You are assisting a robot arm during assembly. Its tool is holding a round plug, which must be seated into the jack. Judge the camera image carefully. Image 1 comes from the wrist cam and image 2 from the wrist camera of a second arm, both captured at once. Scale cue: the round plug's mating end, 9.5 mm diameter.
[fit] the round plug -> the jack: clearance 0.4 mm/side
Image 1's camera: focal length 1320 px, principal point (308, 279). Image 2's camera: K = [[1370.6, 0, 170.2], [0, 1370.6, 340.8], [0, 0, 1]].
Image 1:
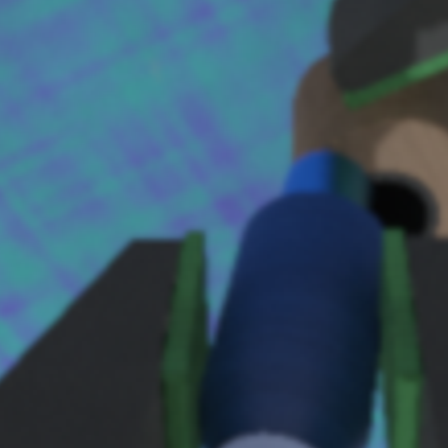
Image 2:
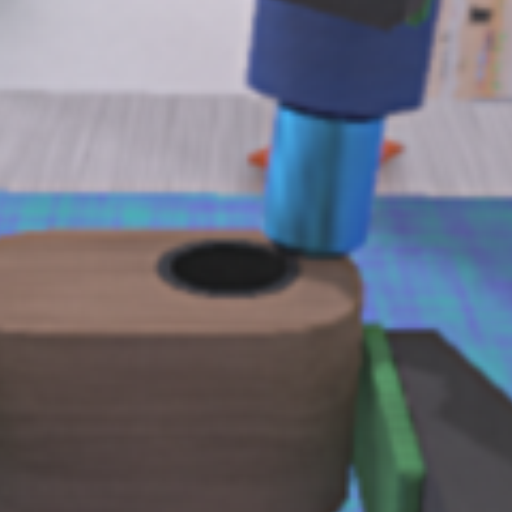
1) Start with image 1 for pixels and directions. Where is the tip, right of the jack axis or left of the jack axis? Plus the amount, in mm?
5.7 mm left

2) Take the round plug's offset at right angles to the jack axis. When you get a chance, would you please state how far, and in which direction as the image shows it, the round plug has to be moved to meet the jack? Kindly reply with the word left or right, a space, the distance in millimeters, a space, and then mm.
right 5.7 mm

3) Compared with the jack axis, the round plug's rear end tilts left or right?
left

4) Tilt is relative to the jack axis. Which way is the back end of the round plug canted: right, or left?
It's canted left.

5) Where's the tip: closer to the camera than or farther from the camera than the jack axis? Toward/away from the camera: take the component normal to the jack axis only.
closer

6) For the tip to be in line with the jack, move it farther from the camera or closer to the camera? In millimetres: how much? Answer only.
5.6 mm farther

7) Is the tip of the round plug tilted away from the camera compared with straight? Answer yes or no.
yes

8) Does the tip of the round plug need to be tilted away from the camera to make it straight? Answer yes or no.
no
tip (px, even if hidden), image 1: (329, 182)
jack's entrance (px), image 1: (383, 217)
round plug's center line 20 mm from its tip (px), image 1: (308, 291)
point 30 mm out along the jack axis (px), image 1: (399, 406)
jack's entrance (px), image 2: (228, 267)
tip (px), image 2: (311, 248)
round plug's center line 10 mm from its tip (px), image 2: (327, 138)
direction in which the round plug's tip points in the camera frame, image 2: [-0.10, 0.92, 0.39]
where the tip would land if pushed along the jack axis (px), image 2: (311, 254)
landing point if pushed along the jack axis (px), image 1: (329, 179)
